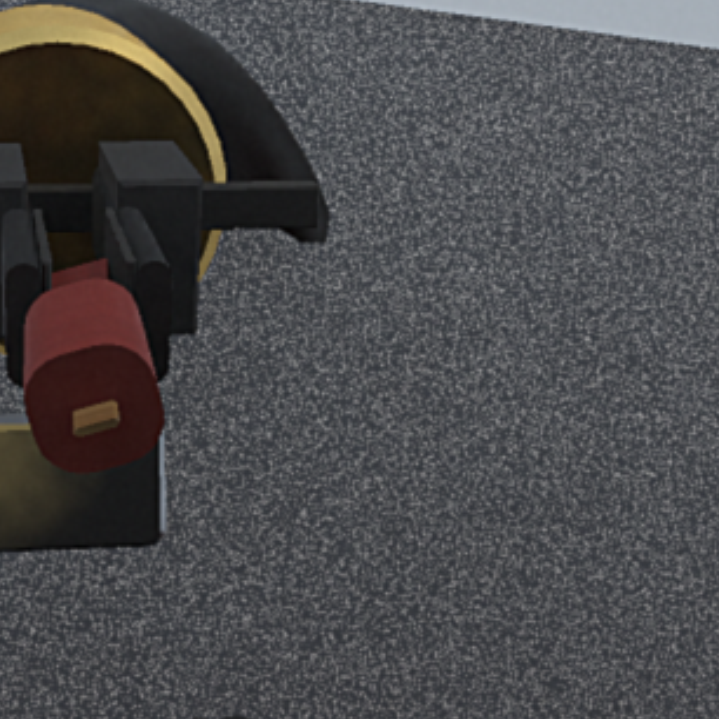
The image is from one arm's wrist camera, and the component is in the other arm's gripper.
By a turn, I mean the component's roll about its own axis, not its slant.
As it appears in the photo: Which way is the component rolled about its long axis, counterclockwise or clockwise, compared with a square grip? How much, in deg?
counterclockwise, 16 degrees

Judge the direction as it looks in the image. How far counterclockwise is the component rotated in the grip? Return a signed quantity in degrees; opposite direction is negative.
16

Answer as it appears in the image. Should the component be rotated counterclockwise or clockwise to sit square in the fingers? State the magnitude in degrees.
clockwise, 16 degrees
